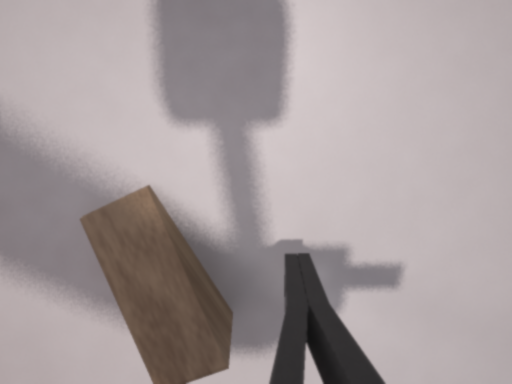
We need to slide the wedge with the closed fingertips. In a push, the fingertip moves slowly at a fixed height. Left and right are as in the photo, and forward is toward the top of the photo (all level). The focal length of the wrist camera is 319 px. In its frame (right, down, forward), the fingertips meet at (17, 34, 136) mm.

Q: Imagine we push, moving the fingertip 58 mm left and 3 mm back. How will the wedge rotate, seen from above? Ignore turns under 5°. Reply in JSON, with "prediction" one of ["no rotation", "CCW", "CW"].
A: {"prediction": "CCW"}

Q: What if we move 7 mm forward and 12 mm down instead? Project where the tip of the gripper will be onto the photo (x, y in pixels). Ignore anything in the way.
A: (293, 242)

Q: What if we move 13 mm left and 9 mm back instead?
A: (266, 288)
